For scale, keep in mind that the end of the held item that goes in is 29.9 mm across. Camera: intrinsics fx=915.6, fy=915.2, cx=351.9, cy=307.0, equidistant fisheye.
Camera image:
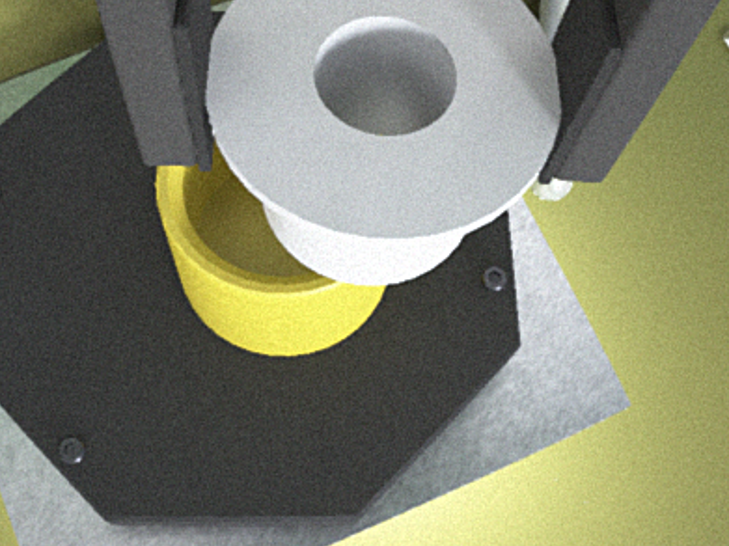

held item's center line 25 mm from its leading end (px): [383, 87]
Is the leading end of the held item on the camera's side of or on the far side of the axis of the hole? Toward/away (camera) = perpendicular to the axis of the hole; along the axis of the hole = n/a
camera's side
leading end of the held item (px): [368, 183]
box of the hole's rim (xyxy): [181, 90, 384, 271]
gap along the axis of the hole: 7.8 mm
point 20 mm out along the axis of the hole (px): [281, 105]
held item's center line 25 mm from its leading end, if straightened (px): [385, 86]
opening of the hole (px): [282, 176]
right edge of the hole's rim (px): [384, 183]
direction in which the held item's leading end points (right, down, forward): [-0.05, 0.32, 0.95]
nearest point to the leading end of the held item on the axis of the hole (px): [281, 151]
